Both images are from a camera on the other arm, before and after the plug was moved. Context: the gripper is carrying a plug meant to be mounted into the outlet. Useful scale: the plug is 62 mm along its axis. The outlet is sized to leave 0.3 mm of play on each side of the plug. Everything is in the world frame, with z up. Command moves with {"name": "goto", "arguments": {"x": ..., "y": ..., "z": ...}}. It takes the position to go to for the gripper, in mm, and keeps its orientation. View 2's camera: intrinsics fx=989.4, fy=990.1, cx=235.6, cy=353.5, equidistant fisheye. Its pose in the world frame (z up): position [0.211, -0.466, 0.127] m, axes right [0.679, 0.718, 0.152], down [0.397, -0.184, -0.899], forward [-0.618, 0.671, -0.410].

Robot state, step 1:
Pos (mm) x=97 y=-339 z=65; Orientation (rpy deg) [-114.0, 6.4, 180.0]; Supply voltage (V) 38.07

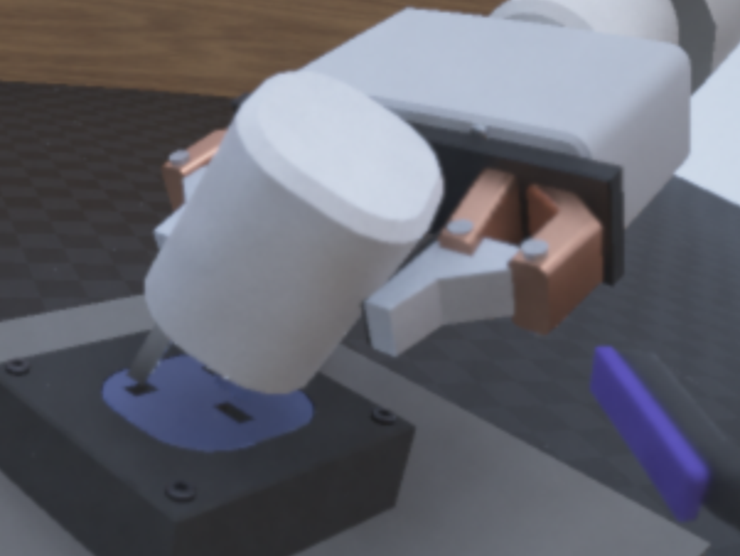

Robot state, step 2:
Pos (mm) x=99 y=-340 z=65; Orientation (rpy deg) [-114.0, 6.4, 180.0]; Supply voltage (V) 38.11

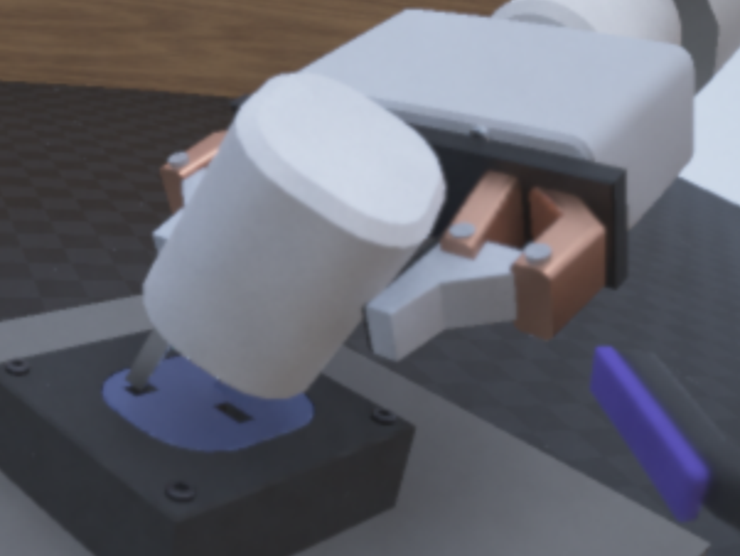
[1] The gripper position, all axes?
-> x=99 y=-340 z=65
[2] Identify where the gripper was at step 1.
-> x=97 y=-339 z=65
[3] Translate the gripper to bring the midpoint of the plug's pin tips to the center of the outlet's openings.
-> {"name": "goto", "arguments": {"x": 97, "y": -334, "z": 57}}
